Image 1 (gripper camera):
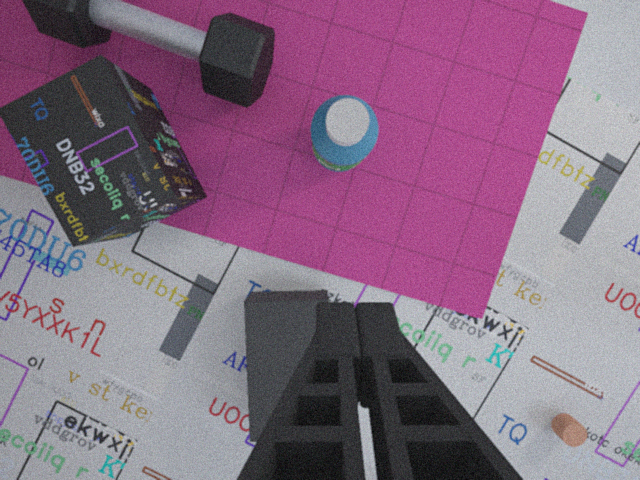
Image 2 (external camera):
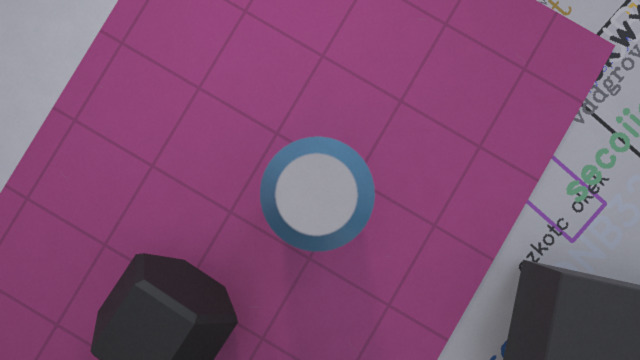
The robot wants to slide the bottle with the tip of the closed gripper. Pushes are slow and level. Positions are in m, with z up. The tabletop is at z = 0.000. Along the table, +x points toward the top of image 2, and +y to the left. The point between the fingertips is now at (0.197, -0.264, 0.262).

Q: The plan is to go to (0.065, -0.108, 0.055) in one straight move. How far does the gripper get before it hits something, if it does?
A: About 0.244 m
